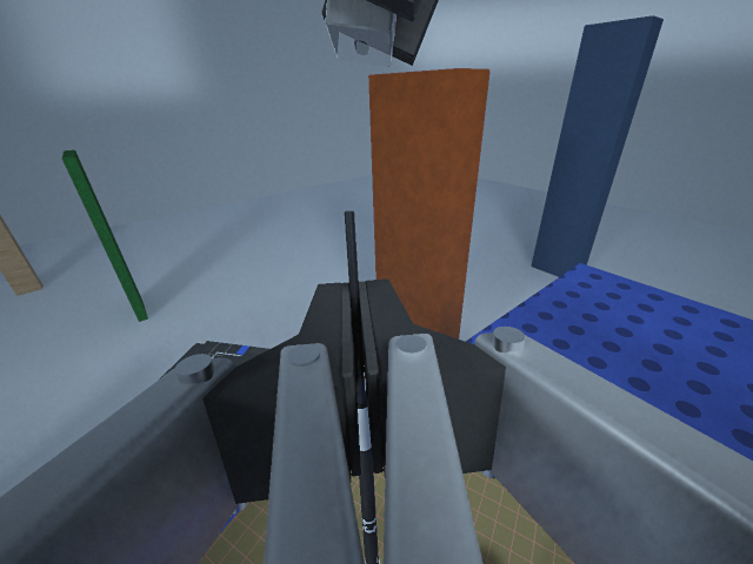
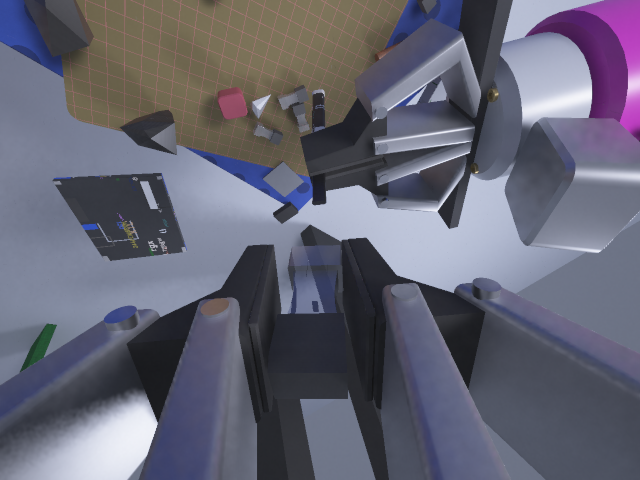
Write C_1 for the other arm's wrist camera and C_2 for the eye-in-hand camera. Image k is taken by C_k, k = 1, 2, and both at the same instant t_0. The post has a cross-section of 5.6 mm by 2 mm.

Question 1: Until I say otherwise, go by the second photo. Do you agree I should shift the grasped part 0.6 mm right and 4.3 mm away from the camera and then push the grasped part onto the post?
No. Tilt the grasped part's rear end 3 degrees right and 9 degrees away from the camera, pivoting on its leading end. Roll it 4 degrees counterclockwise, as seen from its rear end. Then make that move, and guide it straight on.
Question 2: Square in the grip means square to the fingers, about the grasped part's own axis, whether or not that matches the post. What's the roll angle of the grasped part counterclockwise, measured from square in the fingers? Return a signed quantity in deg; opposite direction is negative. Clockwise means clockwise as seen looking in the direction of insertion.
+3
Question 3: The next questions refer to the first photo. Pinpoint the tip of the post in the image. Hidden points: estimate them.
(349, 211)
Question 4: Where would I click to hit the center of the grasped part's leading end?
(361, 48)
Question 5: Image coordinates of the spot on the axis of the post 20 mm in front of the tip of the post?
(342, 109)
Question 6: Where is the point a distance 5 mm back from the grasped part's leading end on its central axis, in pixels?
(364, 18)
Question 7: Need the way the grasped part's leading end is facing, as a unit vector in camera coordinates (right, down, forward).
[-0.13, 0.97, 0.21]
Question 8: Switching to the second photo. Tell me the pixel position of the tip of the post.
(319, 202)
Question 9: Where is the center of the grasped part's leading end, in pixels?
(317, 259)
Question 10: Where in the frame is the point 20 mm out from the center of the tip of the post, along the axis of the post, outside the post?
(319, 241)
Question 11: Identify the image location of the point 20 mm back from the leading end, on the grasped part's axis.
(313, 314)
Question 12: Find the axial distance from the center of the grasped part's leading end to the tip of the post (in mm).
30.6
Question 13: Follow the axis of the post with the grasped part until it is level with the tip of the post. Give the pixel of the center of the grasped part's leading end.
(317, 194)
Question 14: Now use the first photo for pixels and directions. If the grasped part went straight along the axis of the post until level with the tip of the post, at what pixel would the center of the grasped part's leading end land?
(369, 210)
